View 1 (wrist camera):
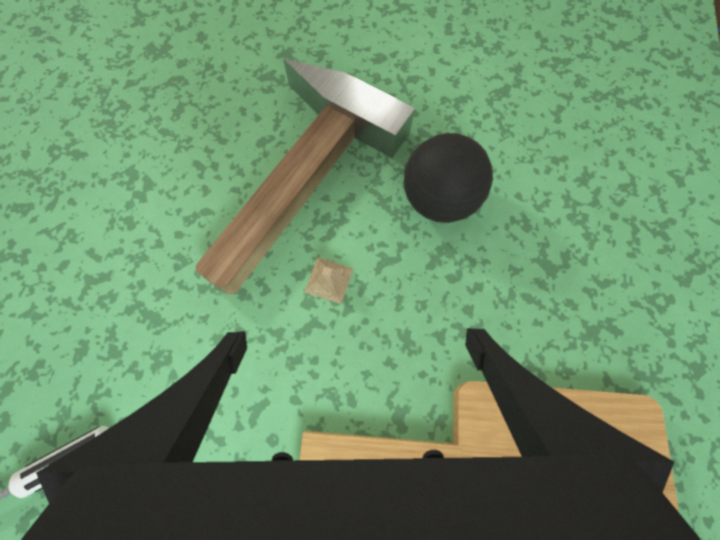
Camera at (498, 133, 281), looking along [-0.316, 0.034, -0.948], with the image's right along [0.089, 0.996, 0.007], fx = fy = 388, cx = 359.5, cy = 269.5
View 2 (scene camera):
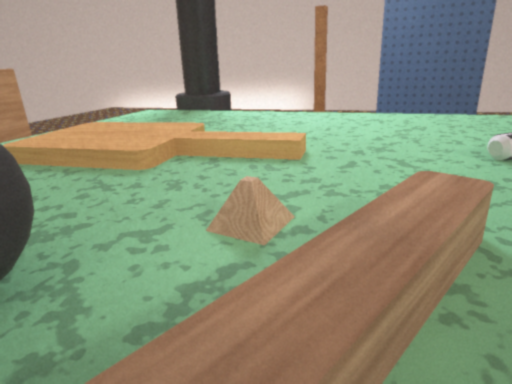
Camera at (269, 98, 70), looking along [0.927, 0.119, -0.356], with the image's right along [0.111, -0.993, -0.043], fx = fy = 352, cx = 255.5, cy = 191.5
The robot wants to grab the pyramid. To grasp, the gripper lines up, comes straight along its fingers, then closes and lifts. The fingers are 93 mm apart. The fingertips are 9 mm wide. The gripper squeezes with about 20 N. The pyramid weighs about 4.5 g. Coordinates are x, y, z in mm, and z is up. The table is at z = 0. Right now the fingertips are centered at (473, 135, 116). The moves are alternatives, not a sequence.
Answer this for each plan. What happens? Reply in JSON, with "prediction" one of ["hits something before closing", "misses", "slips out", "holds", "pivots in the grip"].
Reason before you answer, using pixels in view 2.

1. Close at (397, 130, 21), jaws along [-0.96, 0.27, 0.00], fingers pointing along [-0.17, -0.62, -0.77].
Open fingertips: (140, 244) and (259, 158)
Their height above the table: 21 mm
Way in: clear.
Between the pads: nothing. They close 3 mm short of it.
Answer: {"prediction": "misses"}

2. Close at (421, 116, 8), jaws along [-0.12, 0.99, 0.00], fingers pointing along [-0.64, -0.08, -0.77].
Open fingertips: (159, 202) and (357, 193)
Their height above the table: 8 mm
Way in: clear.
The fingers overlap it by 4 mm from their tips.
They meet a corner or a slope.
That's too steep for friction to hold.
Answer: {"prediction": "slips out"}
